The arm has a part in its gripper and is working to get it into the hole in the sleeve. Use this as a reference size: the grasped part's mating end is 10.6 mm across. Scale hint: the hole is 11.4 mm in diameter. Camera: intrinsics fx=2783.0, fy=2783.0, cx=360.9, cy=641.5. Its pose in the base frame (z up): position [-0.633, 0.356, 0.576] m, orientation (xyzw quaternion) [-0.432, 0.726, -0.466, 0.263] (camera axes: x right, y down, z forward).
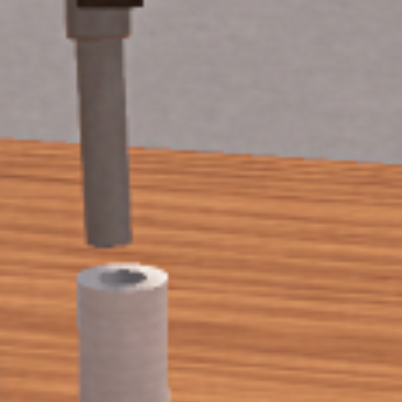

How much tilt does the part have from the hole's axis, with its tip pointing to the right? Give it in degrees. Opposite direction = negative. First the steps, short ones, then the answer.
Tip at (109, 245)
30 mm back along its center line: (102, 109)
If it were straight, that would be at (106, 113)
The difference has a component of 4.1 px to the left
At about 4.56 px/mm, that's 4.1 / 4.56 = 0.9 mm
Its back end leans asin(0.9 / 30) = 2° that way, so its tip points to the right
Answer: +2
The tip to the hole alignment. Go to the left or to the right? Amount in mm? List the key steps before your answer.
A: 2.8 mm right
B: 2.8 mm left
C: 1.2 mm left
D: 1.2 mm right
Tip at (109, 245), hole at (122, 277)
Gap along the axis ≈ 7.7 mm
Pushed straight in, it lands at (109, 278)
Its miss has a component of 12.4 px to the left
Scale that way ≈ 4.46 px/mm
Offset = 12.4 / 4.46 = 2.8 mm
Answer: A
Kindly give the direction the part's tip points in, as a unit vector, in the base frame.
[-0.18, 0.05, -0.98]
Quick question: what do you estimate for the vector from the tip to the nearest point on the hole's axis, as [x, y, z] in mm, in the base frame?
[-0.8, -2.7, 0.0]
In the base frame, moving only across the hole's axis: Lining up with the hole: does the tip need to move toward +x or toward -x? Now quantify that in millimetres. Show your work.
Move to the right ≈ 2.8 mm, along [-0.41, -0.91, 0.00]
Move away from the viewer ≈ 0.4 mm, along [0.91, -0.41, 0.00]
x: 2.8 × -0.41 + 0.4 × 0.91 = -0.8 mm
Answer: -x, 0.8 mm
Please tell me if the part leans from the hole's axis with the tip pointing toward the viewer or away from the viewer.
toward
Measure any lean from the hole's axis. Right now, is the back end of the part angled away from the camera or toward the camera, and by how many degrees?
Away from the camera, 11 degrees
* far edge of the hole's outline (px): (121, 269)
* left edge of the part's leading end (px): (88, 245)
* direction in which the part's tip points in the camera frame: [0.03, 0.97, 0.26]
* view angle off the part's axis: 83°
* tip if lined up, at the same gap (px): (121, 244)
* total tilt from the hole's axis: 11°
